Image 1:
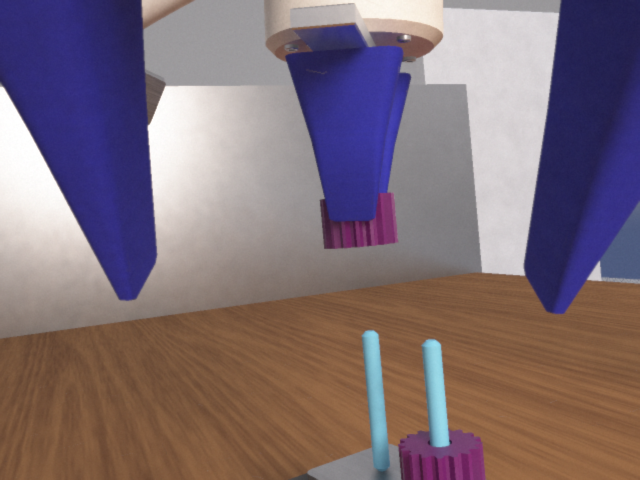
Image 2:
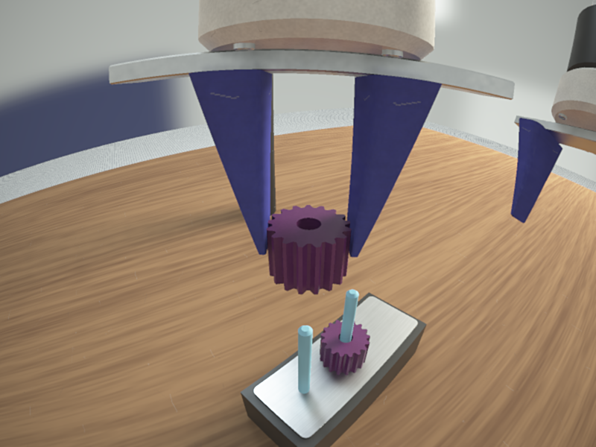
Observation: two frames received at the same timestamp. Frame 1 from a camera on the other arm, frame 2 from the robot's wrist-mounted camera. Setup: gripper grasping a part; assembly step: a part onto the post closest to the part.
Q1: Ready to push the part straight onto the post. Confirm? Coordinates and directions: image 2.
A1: Yes. It's lined up and straight, so guide it straight on.
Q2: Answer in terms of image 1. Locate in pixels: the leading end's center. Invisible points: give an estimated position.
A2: (361, 245)
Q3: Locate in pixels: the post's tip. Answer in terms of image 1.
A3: (369, 331)
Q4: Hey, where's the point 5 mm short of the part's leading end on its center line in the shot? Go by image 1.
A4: (359, 232)
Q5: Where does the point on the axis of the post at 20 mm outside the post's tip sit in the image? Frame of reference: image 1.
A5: (364, 279)
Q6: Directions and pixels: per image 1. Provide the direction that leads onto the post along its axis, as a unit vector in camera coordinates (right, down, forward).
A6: [0.09, 1.00, 0.03]
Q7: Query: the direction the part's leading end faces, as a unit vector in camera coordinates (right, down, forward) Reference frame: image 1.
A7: [0.09, 1.00, 0.03]
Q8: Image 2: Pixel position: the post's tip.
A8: (305, 328)
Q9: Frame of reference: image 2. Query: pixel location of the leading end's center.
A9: (308, 268)
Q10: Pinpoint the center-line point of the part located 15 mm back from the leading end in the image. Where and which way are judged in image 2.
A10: (308, 233)
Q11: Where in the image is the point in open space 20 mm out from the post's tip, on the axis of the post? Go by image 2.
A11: (306, 294)
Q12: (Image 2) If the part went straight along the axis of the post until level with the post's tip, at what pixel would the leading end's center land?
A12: (306, 328)
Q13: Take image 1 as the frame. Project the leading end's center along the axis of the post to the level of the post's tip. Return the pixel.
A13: (368, 331)
